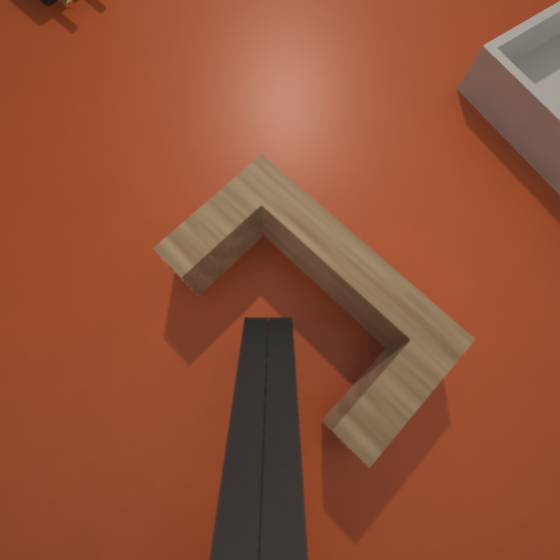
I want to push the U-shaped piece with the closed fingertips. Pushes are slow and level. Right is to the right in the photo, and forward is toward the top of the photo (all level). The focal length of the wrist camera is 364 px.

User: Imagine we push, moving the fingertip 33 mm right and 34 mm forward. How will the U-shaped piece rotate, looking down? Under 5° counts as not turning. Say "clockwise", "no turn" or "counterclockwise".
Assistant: no turn

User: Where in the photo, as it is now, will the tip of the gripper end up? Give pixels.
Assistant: (349, 255)

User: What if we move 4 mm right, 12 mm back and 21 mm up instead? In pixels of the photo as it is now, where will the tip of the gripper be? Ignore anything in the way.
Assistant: (281, 372)
